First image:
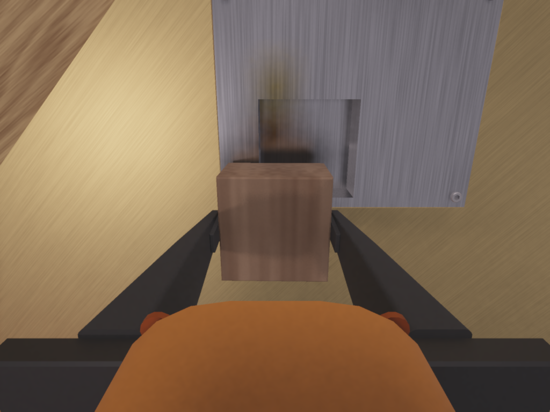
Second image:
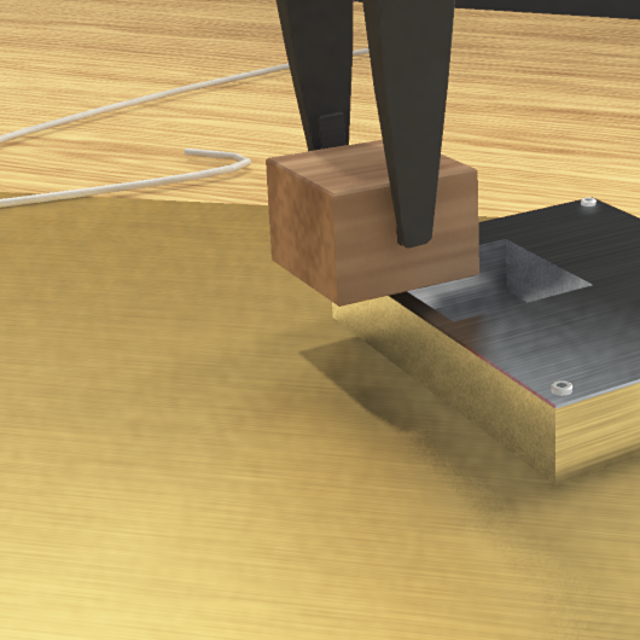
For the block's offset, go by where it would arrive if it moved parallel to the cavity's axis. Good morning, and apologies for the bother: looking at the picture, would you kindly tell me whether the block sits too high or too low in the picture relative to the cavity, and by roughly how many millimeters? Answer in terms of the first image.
Too low, by 25 mm
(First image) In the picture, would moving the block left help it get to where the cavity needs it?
No
